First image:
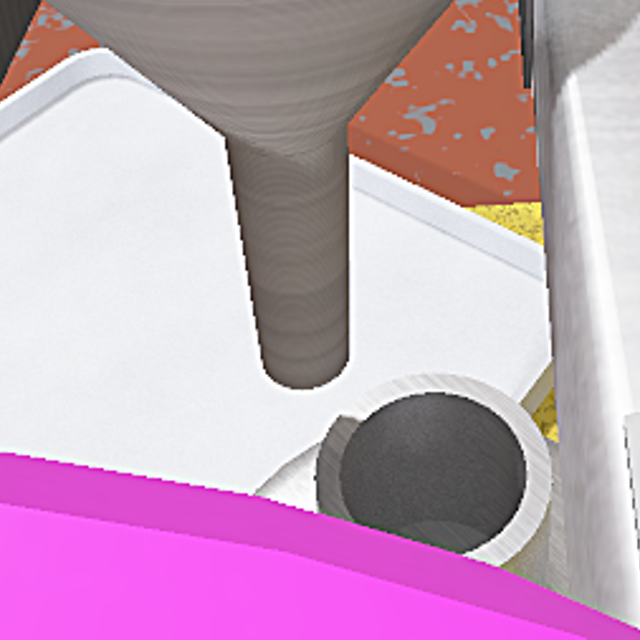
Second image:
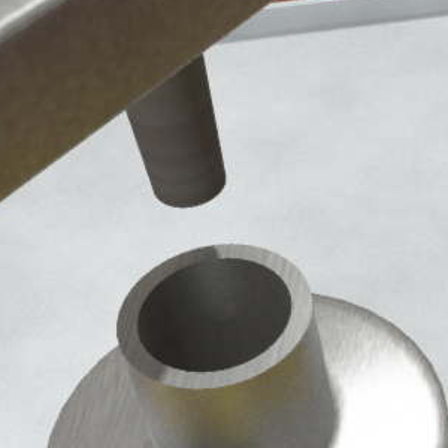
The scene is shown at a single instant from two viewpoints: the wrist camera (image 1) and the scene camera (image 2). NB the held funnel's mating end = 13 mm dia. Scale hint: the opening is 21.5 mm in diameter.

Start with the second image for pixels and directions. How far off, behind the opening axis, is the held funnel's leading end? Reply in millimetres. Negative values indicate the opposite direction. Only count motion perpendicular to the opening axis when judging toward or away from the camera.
17
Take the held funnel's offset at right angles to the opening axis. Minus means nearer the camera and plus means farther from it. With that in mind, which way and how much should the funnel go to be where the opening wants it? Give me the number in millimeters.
-17 mm
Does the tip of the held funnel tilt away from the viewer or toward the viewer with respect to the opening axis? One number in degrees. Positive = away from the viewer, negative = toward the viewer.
0
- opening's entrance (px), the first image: (433, 470)
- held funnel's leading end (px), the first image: (306, 353)
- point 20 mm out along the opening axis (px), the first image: (430, 349)
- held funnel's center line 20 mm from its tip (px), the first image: (294, 226)
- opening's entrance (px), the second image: (214, 313)
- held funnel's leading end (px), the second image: (189, 182)
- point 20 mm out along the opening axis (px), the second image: (187, 212)
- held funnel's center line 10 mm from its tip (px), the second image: (176, 130)
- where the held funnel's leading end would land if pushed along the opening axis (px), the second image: (202, 230)
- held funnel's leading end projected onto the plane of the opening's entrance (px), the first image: (310, 409)
